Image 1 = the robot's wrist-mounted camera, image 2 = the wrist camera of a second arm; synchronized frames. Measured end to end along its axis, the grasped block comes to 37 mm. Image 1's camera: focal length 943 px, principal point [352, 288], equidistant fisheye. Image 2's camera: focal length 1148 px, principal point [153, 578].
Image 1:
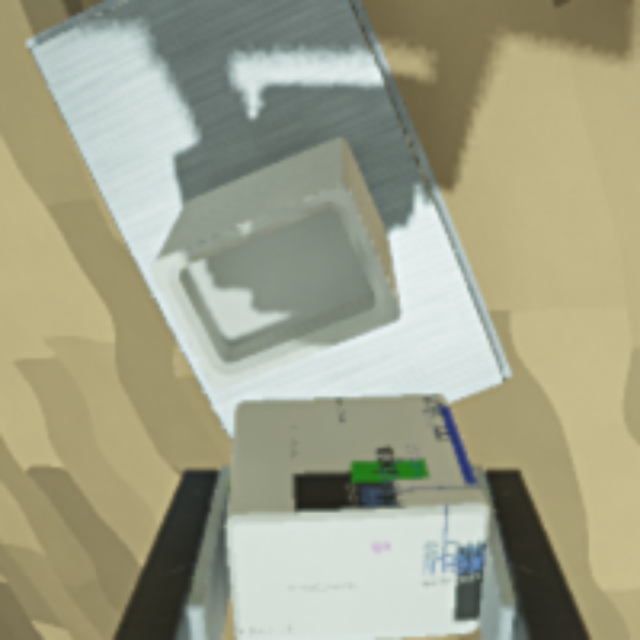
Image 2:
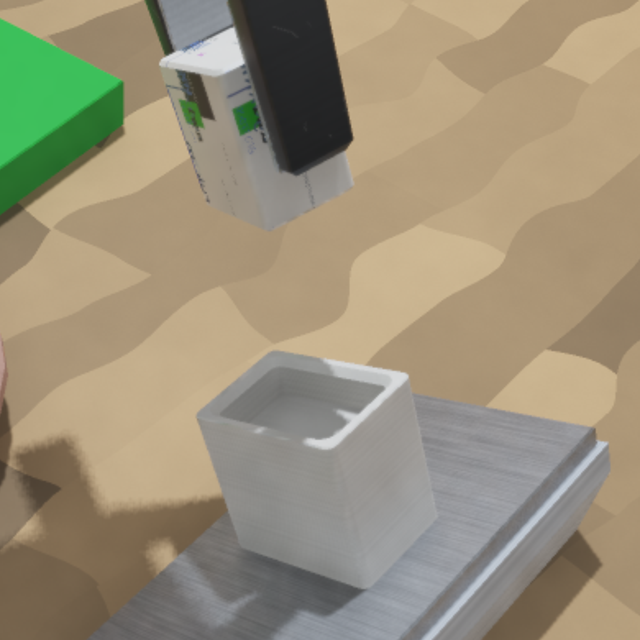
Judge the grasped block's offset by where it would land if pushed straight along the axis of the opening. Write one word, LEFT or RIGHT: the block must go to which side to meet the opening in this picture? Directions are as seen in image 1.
LEFT
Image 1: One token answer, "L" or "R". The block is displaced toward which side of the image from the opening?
R
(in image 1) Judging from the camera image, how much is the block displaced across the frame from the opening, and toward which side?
15 mm toward the right
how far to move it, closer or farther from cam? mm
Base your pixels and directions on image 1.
closer, 12 mm
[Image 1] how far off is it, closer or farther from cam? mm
farther, 12 mm
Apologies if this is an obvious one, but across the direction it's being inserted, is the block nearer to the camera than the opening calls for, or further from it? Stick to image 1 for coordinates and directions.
further
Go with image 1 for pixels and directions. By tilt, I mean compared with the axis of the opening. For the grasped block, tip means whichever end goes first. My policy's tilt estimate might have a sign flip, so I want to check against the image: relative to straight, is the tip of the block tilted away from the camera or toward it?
The tip is tilted away from the camera.
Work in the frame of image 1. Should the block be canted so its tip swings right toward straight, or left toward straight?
Right
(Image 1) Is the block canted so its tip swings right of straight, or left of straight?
Left
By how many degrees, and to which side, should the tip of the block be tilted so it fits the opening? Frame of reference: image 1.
3° to the right
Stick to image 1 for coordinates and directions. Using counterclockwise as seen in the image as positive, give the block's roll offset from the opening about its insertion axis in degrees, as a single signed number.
-23
